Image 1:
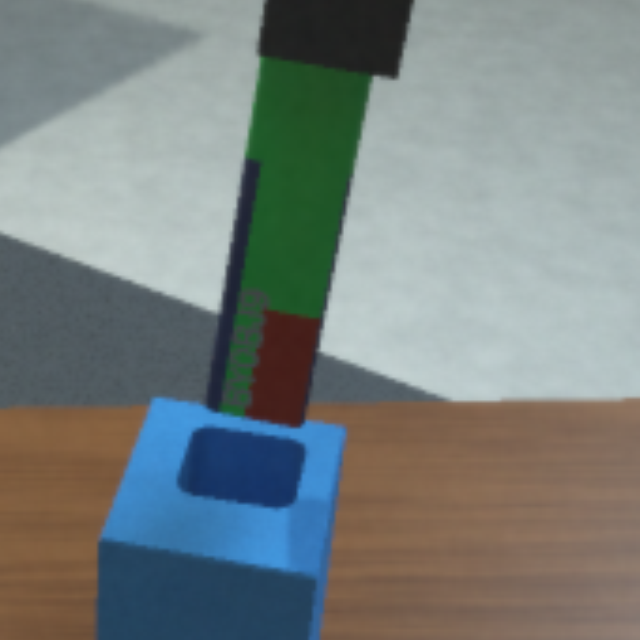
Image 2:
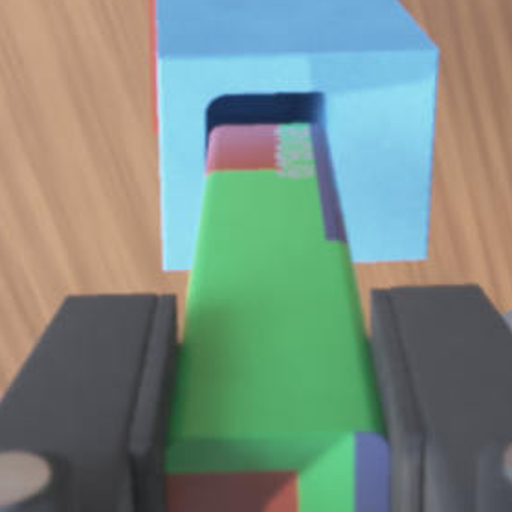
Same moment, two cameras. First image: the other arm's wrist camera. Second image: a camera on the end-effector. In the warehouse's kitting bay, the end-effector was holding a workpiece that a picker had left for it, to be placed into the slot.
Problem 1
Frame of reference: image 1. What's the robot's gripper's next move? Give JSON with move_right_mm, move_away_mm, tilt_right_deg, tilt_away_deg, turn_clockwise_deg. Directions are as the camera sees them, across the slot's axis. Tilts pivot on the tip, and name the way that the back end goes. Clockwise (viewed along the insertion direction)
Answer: {"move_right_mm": -1.5, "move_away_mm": -1.1, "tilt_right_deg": -4, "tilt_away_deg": -5, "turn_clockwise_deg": 1}
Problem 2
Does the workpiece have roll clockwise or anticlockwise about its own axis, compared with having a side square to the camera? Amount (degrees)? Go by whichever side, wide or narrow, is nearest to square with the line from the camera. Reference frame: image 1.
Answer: 1.9° clockwise
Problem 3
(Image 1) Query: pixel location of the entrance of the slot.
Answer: (242, 466)
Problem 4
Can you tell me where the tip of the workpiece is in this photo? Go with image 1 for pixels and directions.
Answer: (258, 396)
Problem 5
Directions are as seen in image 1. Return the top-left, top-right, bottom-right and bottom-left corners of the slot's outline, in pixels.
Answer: (195, 423), (309, 441), (293, 511), (172, 491)
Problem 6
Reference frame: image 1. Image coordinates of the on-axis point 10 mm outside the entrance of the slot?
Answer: (247, 409)
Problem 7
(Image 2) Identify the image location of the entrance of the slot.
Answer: (271, 155)
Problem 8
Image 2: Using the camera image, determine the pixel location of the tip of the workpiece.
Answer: (270, 180)
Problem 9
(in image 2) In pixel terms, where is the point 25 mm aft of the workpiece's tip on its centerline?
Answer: (272, 261)
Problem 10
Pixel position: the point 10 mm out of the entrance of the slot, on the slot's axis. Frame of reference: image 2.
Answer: (279, 184)
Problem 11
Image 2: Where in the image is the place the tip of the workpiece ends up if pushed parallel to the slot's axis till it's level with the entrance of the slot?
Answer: (261, 146)
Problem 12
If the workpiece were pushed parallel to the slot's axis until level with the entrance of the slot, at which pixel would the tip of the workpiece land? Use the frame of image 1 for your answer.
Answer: (252, 462)
